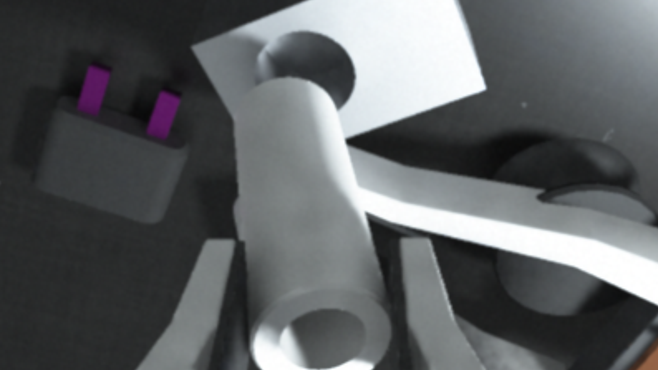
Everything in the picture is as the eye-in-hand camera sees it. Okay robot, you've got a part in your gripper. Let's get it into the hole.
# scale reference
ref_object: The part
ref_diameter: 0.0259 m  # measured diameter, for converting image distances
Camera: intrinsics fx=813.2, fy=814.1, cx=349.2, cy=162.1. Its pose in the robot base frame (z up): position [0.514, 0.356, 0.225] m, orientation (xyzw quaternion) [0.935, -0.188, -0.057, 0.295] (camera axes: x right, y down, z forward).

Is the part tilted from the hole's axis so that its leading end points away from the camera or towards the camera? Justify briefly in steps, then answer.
If it were straight, the part would be seen about 32° from end-on
It's seen about 31° from end-on
Its back end leans 32 - 31 = 1° towards the camera, so its leading end points away from the camera
So: Away

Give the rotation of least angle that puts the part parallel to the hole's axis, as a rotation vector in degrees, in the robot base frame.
[-2, -8, 0]

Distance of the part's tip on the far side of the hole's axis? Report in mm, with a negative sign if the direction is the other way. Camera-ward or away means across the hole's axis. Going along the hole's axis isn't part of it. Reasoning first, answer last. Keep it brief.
Leading end at [285, 123], hole at [305, 77]
Gap along the axis ≈ 16.3 mm
Pushed straight in, it lands at [289, 90]
Its miss has a component of 15.0 px away from the camera
Scale that way ≈ 3.27 px/mm
Offset = 15.0 / 3.27 = 4.6 mm
So: 4.6

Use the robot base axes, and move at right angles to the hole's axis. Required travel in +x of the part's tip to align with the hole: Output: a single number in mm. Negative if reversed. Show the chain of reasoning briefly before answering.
Move right ≈ 3.8 mm, along [0.87, -0.49, 0.00]
Move away from the camera ≈ -4.6 mm, along [-0.49, -0.87, 0.00]
x: 3.8 × 0.87 + -4.6 × -0.49 = 5.6 mm
So: 5.6

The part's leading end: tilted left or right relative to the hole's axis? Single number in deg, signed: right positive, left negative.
-8
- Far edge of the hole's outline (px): [300, 120]
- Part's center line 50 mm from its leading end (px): [308, 250]
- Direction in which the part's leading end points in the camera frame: [-0.15, -0.55, 0.82]
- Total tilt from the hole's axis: 9 deg
